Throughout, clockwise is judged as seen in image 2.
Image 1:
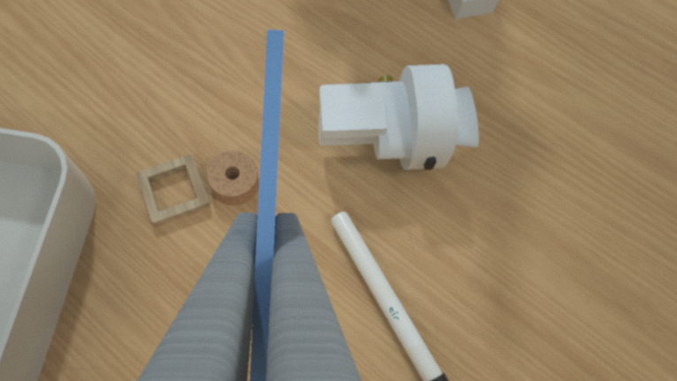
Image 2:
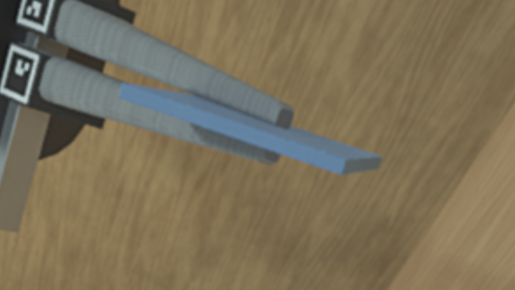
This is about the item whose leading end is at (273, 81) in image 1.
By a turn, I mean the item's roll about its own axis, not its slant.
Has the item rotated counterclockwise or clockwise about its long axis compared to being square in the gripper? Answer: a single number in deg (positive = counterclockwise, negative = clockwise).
+2
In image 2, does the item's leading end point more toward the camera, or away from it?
toward
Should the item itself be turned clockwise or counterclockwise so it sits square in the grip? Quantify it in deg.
2° clockwise
